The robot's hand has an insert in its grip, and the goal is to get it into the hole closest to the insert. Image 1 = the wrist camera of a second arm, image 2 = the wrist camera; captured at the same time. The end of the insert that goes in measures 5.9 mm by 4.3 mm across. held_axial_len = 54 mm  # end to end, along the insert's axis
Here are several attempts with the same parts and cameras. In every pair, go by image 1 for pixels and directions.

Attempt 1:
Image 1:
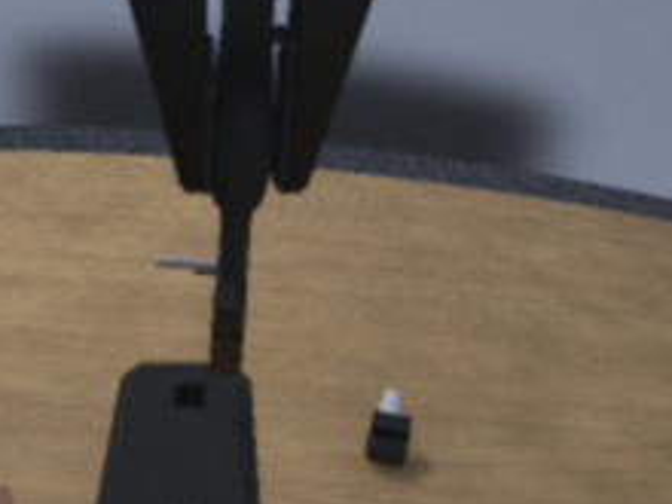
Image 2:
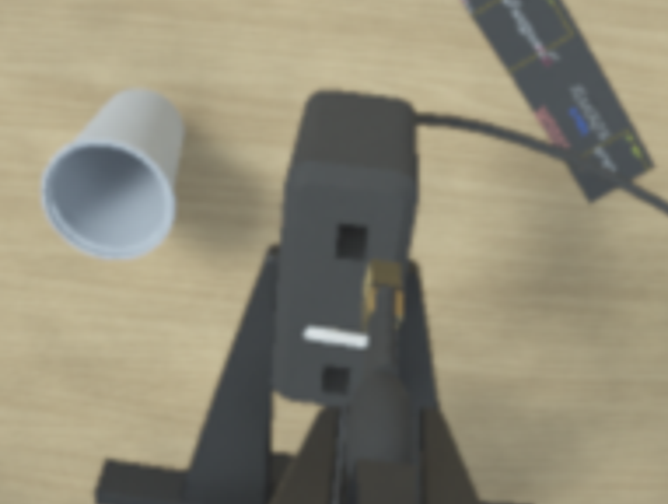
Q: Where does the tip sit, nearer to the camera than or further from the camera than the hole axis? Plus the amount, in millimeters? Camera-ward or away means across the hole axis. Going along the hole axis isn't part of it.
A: nearer, 1.1 mm
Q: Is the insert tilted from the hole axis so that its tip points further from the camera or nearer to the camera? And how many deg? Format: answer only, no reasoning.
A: further, 2°
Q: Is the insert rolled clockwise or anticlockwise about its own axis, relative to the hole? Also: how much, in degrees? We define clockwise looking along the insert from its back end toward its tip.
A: clockwise, 4°
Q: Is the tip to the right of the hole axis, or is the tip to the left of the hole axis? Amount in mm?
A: right, 4.7 mm
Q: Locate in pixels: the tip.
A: (226, 363)
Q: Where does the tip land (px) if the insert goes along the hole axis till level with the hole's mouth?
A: (224, 400)
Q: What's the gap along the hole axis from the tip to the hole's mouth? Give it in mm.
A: 6.0 mm

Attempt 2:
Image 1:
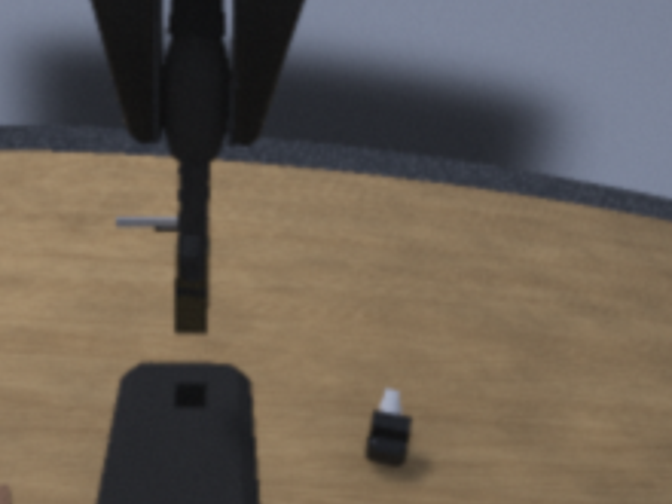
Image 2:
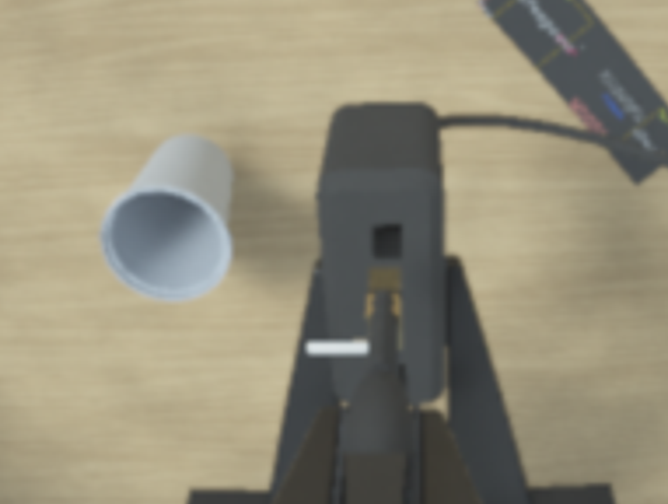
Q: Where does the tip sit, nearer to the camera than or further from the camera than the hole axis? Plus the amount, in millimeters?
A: nearer, 0.1 mm
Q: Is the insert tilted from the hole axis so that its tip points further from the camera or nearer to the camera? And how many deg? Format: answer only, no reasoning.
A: 0°
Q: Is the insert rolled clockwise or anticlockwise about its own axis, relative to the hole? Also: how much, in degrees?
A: 0°
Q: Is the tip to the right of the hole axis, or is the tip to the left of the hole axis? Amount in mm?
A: 0.0 mm
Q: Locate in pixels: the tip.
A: (191, 324)
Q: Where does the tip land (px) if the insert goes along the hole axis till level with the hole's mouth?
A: (190, 395)
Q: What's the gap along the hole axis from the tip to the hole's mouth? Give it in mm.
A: 11.2 mm

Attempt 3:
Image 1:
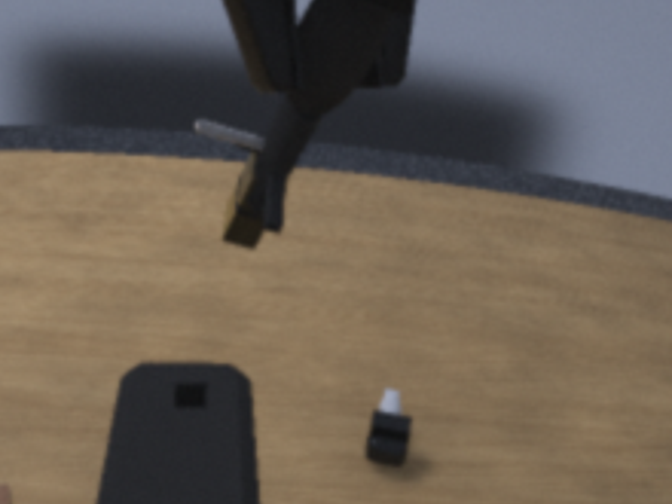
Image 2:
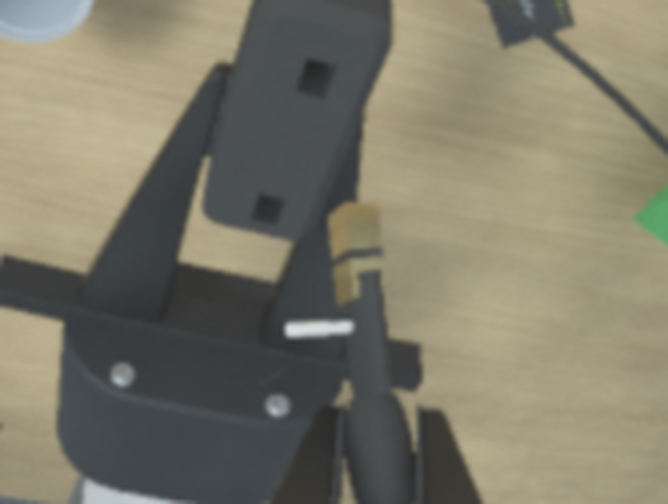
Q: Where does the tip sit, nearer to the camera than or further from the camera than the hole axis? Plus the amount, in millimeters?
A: further, 0.2 mm
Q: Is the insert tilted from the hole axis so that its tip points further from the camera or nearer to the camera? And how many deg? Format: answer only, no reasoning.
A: further, 29°
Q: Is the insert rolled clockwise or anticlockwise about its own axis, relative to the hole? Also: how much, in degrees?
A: clockwise, 1°
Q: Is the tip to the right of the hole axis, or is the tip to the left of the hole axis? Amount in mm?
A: right, 5.7 mm
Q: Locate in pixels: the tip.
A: (239, 228)
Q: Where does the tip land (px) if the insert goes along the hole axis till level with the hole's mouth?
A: (231, 395)
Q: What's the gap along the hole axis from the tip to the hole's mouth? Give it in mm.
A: 24.7 mm

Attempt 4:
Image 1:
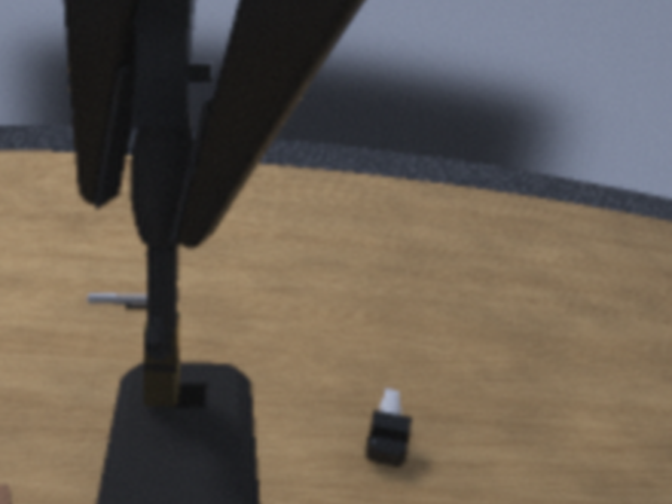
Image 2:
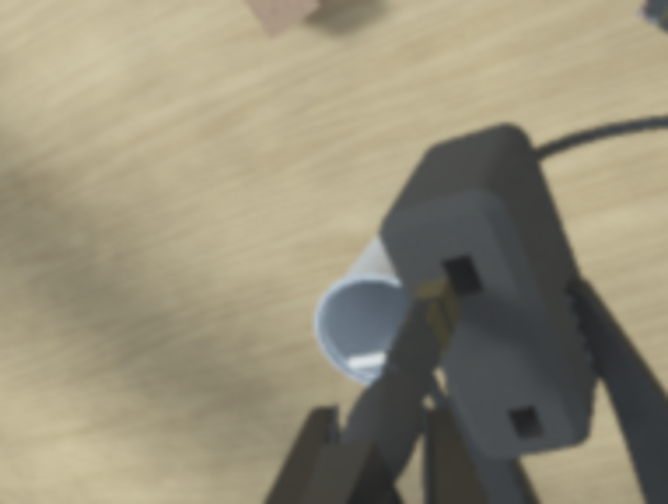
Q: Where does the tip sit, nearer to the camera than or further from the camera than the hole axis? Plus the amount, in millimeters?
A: nearer, 1.7 mm
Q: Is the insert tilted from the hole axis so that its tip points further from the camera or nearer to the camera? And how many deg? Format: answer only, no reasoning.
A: nearer, 1°
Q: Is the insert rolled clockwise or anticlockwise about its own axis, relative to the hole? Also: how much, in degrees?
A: clockwise, 2°
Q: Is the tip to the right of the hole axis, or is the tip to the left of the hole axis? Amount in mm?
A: left, 3.9 mm
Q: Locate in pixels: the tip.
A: (162, 395)
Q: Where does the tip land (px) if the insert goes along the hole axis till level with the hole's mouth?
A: (162, 401)
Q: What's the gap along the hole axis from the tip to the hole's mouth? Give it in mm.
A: 1.1 mm
